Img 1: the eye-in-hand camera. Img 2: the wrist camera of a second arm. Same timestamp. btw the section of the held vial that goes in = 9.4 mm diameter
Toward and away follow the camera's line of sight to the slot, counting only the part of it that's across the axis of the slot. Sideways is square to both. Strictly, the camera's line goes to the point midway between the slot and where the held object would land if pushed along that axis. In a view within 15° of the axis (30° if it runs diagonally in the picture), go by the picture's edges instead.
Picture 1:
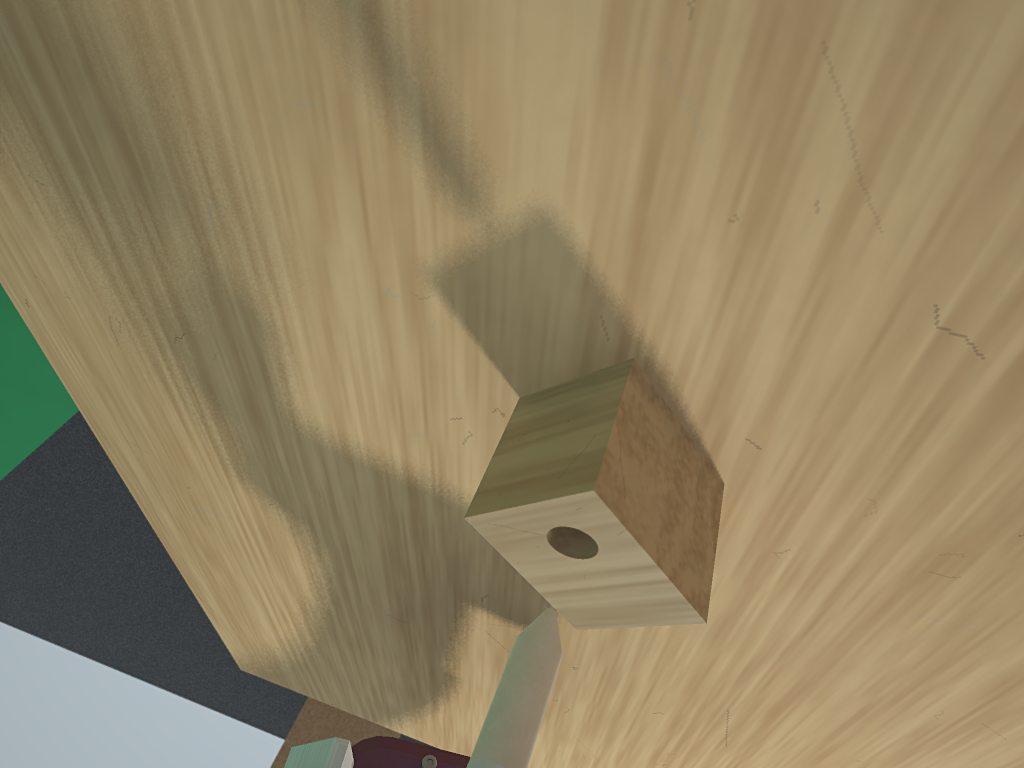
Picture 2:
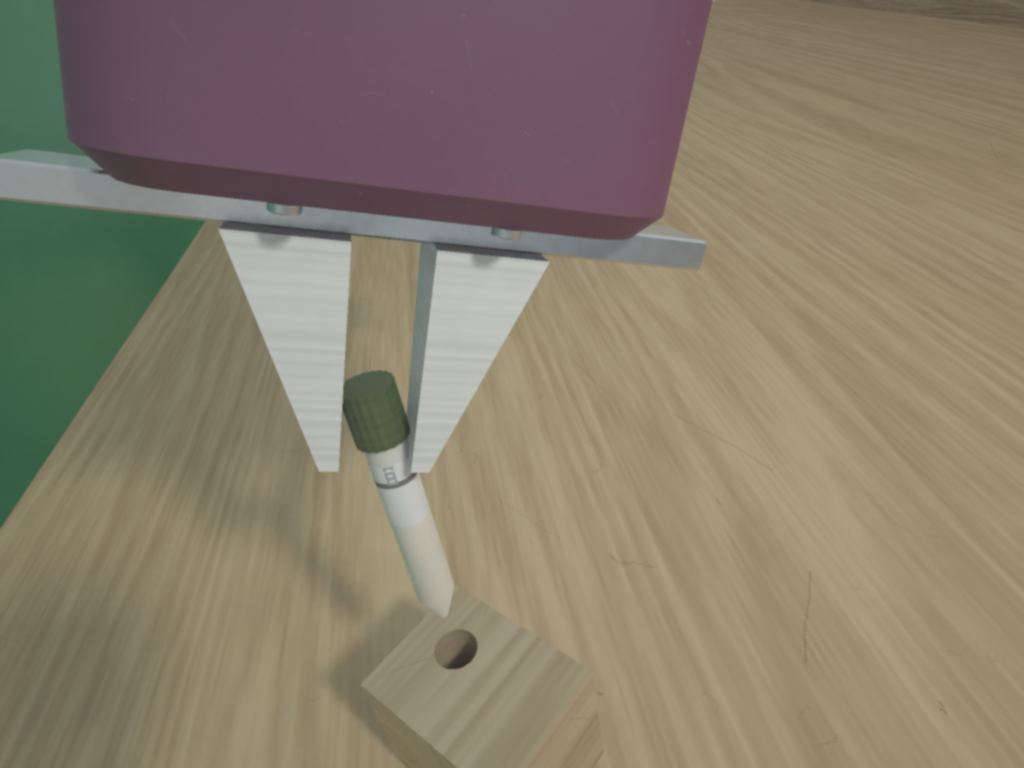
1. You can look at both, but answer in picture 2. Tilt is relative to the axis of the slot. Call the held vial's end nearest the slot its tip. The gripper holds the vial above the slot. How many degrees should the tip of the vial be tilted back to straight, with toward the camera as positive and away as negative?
-7°
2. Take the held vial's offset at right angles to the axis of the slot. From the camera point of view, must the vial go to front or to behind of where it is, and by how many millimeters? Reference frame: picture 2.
To behind, 0.9 mm
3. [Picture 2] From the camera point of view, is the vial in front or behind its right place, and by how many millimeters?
In front, 0.9 mm
